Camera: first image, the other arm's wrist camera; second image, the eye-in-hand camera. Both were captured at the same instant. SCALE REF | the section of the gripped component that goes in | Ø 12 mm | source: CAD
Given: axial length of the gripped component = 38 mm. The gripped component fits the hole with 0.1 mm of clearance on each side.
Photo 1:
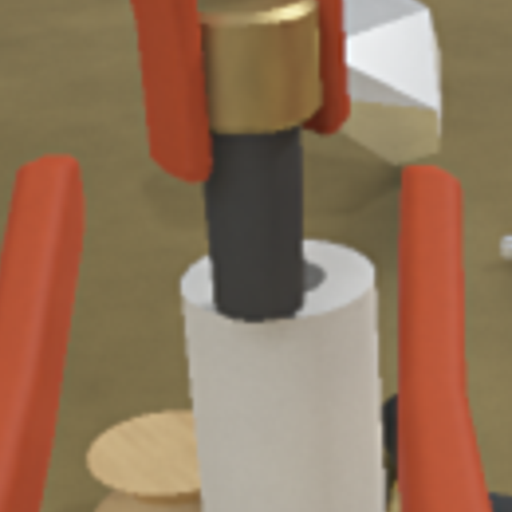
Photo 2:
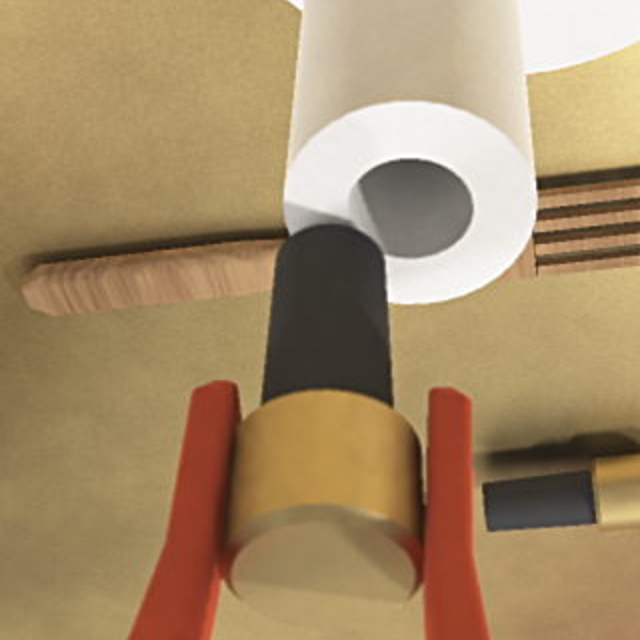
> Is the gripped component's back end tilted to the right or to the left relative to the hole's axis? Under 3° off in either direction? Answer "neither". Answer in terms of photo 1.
neither

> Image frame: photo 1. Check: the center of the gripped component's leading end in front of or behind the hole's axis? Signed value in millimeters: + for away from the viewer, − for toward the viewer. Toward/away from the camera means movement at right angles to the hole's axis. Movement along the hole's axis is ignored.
-9.7

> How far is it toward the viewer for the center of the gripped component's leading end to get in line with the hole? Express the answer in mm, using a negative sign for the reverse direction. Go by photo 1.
-9.7

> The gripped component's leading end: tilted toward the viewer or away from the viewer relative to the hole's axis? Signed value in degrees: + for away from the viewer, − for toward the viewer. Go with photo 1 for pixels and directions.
-1

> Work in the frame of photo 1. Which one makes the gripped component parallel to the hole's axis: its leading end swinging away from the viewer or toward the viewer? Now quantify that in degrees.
1° away
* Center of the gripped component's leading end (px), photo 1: (259, 303)
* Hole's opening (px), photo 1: (277, 277)
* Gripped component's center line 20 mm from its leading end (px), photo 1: (250, 146)
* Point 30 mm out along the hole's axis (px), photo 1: (262, 49)
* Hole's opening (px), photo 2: (410, 210)
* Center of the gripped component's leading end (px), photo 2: (330, 267)
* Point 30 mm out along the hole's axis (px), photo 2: (409, 445)
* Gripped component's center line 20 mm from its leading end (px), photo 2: (327, 415)
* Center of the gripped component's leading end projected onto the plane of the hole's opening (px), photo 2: (331, 259)
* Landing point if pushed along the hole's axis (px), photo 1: (260, 312)

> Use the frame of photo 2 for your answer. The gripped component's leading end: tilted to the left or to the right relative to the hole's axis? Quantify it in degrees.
1° left

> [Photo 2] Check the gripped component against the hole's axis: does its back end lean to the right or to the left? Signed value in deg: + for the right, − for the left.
1
